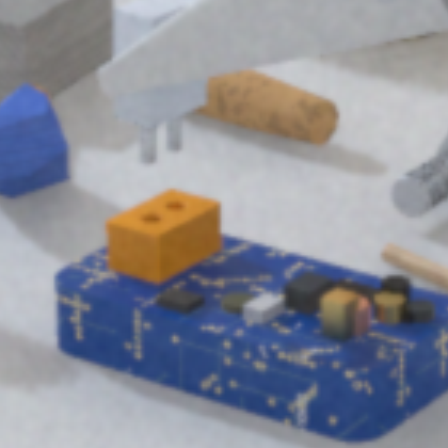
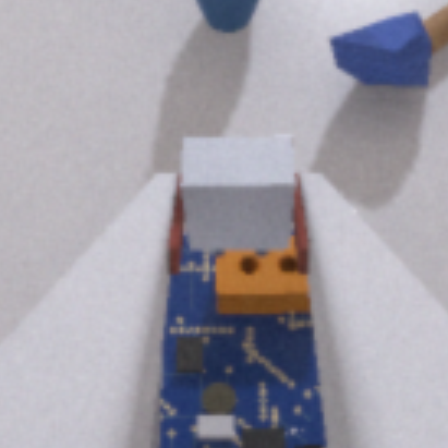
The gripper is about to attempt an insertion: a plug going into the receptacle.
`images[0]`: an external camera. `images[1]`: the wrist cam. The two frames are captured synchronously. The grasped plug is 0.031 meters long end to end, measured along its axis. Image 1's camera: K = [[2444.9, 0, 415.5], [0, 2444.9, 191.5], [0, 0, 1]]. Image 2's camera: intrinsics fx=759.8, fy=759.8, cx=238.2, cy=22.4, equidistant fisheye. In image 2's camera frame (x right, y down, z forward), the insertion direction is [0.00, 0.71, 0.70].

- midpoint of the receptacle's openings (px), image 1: [164, 211]
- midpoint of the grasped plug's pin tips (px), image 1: [160, 155]
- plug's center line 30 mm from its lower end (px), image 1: [161, 8]
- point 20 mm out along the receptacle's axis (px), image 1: [161, 117]
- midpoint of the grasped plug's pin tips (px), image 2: [239, 250]
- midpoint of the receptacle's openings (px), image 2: [268, 264]
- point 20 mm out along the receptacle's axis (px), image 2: [272, 215]
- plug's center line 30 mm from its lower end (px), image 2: [238, 164]
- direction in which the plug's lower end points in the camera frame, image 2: [0.01, 0.68, 0.73]
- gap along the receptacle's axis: 14.8 mm
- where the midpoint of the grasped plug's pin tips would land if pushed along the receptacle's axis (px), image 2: [239, 284]
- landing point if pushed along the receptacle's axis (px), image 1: [162, 225]

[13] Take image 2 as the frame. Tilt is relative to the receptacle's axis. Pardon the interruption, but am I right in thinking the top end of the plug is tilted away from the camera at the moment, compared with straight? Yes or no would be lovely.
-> No

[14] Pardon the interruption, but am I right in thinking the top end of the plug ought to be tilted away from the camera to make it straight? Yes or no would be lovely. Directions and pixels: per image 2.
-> Yes

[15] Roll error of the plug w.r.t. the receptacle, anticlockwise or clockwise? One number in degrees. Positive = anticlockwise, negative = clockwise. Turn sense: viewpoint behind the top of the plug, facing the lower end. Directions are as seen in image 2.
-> -1

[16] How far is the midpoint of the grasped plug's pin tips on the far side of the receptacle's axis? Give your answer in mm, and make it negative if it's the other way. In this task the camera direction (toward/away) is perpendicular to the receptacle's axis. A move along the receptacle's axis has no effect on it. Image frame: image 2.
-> -4.6
